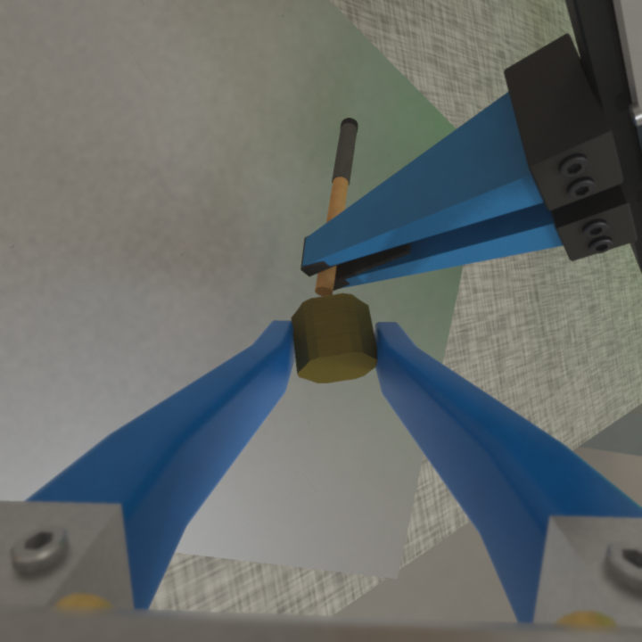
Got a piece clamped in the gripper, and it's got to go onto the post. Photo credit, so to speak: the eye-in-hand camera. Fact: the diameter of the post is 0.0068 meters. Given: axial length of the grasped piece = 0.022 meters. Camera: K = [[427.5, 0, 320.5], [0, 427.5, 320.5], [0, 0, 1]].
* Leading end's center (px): [329, 312]
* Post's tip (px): [323, 291]
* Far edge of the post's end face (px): [323, 296]
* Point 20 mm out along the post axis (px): [316, 339]
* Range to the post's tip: 16.2 cm
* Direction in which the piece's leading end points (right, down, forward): [-0.12, -0.88, 0.45]
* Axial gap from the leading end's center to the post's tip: 8.5 mm
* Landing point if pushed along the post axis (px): [332, 293]
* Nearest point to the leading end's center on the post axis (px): [320, 311]

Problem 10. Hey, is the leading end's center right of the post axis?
Yes

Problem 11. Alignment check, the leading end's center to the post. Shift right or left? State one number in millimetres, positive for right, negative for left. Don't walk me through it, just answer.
-3.4

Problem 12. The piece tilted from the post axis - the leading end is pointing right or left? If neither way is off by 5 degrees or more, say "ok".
Left
